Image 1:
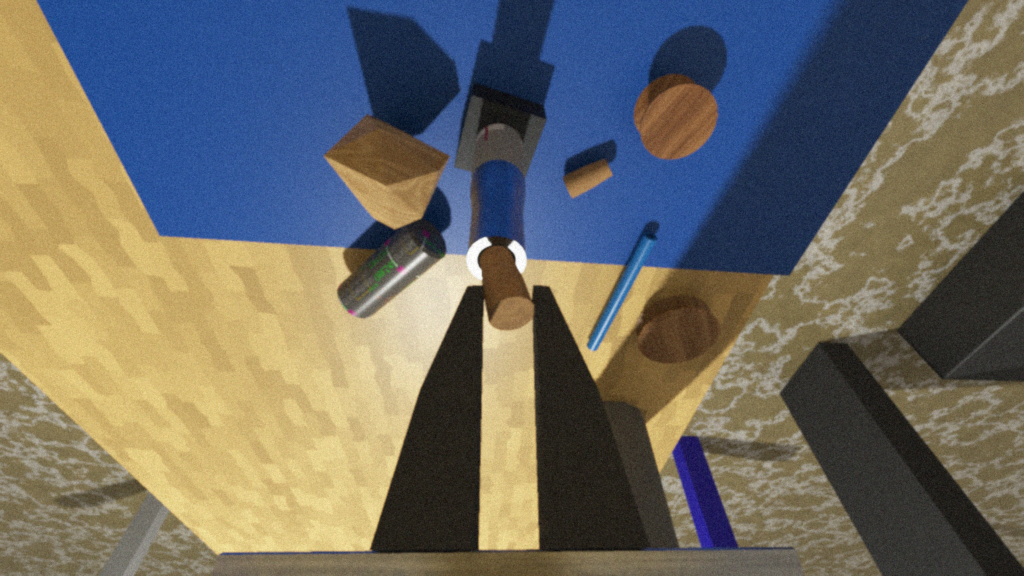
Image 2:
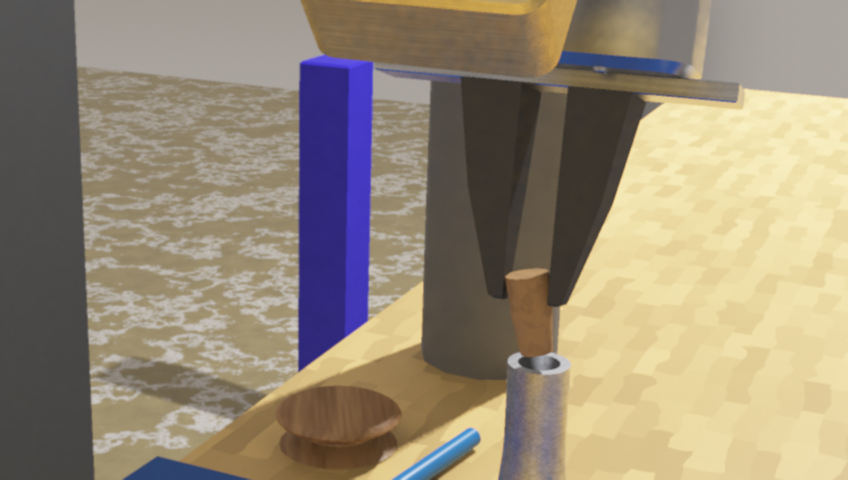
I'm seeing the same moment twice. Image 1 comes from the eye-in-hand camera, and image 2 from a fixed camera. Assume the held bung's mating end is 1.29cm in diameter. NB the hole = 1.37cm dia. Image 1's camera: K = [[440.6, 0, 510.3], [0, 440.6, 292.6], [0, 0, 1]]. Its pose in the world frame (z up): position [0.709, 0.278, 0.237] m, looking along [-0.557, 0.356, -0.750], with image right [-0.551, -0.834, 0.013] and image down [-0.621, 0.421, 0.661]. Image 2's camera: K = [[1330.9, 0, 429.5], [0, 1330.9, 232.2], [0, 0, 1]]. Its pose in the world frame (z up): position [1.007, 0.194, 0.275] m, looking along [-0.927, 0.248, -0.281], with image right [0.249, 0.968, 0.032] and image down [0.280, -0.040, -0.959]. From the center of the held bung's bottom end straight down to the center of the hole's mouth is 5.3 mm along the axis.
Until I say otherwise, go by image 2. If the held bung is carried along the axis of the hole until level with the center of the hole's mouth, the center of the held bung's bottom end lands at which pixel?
(535, 368)
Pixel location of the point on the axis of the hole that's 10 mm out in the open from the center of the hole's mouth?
(540, 333)
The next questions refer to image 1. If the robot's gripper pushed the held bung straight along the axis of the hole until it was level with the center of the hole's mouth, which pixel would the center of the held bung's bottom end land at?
(495, 248)
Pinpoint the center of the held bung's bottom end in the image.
(495, 258)
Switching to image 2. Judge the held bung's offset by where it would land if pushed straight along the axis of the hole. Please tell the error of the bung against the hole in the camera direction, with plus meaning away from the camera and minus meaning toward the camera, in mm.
-4.9 mm
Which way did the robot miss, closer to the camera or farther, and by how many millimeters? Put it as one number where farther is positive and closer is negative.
-4.9 mm
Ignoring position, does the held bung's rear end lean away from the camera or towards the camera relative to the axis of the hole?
Away
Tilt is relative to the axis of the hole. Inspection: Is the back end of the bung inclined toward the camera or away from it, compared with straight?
The back end is inclined 5.4° away from the camera.
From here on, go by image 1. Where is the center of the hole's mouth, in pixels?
(496, 260)
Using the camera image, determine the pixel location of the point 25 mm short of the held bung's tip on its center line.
(511, 313)
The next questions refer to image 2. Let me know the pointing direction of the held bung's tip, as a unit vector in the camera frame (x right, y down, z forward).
[0.13, 0.98, 0.17]
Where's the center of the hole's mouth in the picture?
(539, 362)
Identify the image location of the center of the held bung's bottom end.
(536, 352)
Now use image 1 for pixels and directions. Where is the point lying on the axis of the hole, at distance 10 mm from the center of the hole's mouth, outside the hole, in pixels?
(496, 279)
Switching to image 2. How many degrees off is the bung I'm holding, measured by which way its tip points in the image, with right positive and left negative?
10.1°
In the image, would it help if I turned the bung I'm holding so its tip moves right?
No
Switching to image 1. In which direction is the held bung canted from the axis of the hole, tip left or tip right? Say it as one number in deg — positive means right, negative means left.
-11.2
